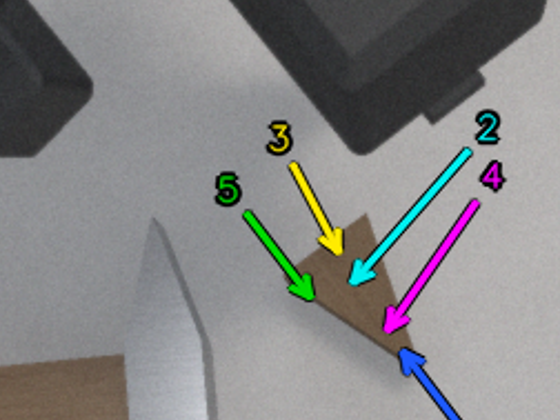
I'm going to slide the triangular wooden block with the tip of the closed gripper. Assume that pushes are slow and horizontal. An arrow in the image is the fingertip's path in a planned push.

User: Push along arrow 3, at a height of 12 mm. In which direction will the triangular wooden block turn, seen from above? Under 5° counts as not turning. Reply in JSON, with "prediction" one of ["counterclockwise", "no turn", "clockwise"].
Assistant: {"prediction": "no turn"}
